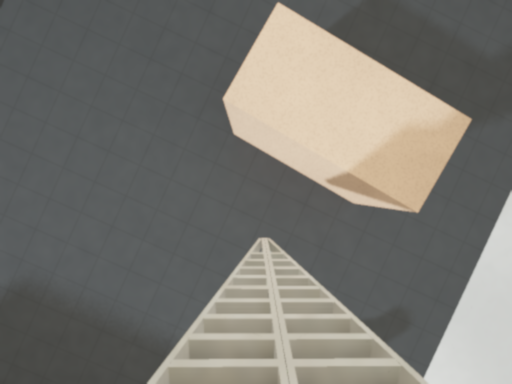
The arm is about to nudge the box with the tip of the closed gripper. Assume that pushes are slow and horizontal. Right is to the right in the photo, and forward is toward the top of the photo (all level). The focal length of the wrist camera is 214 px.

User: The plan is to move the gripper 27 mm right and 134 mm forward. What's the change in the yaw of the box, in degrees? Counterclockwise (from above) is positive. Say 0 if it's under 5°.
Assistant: -39

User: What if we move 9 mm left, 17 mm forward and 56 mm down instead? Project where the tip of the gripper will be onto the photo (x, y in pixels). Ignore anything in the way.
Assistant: [251, 210]

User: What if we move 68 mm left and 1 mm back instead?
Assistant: [168, 243]

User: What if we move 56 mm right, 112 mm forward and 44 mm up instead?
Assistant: [378, 45]

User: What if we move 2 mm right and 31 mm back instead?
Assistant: [266, 284]
